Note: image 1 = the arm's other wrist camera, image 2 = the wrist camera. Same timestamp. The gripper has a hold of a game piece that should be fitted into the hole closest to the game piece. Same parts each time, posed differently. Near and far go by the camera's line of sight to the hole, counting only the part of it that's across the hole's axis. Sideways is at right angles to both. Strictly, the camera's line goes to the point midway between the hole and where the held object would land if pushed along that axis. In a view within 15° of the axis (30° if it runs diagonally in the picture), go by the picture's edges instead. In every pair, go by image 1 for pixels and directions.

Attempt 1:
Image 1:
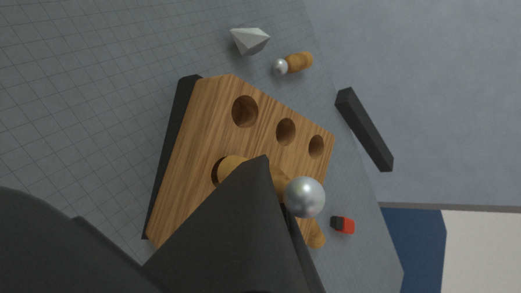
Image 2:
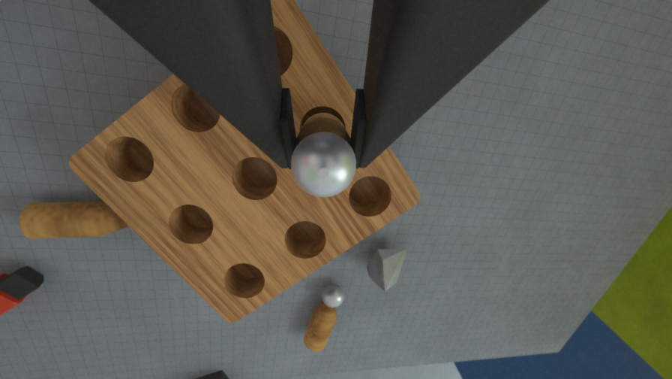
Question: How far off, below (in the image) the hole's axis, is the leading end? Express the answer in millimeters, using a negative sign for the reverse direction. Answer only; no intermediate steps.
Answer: -2.1
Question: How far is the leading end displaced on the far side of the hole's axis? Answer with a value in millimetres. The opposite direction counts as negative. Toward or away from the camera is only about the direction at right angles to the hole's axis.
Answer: 0.9
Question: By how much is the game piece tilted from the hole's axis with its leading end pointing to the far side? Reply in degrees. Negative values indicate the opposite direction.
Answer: 0
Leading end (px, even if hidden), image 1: (231,171)
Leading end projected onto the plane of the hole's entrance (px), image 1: (228,170)

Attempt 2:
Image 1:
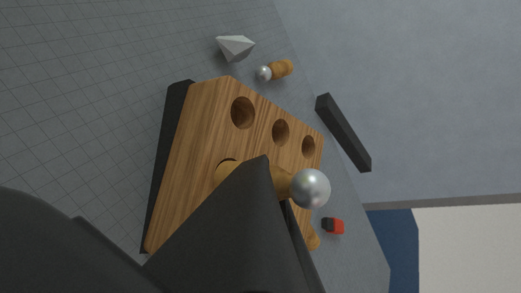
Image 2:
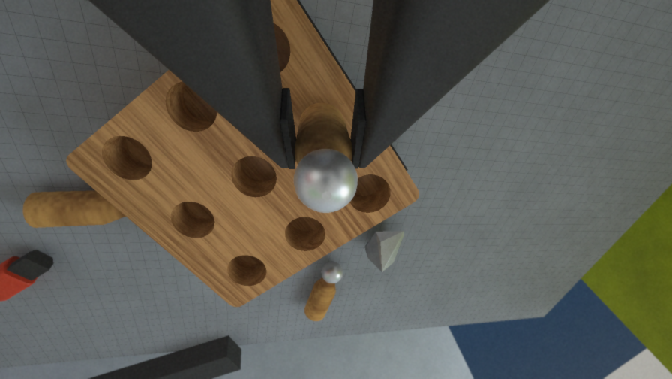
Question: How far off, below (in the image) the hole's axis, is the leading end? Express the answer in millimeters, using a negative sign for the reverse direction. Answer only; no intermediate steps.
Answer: 1.6
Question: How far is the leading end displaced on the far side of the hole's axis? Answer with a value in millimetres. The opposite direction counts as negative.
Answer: -1.1
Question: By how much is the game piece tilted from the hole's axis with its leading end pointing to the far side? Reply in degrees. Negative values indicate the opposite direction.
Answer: 0
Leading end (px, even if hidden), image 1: (227,177)
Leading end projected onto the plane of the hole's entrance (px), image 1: (226,177)
